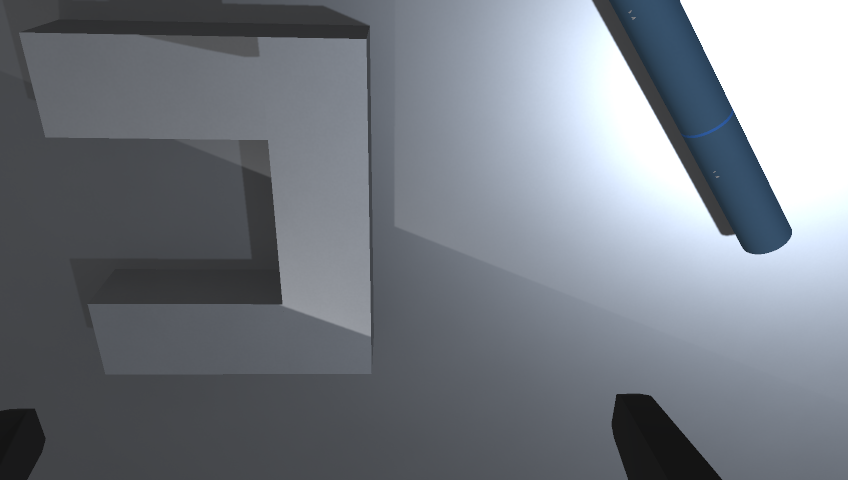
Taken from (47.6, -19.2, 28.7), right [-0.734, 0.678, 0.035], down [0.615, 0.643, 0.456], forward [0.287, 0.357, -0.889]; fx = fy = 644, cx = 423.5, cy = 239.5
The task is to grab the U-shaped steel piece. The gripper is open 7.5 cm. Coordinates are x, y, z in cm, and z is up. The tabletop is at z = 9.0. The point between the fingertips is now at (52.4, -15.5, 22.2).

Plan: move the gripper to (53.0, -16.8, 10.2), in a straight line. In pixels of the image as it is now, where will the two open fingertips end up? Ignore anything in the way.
(192, 115) and (449, 112)

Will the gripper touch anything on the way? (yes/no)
yes

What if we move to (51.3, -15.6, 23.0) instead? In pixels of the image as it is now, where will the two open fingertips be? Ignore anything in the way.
(45, 417) and (698, 400)

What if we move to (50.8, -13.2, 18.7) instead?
(294, 306) and (697, 298)
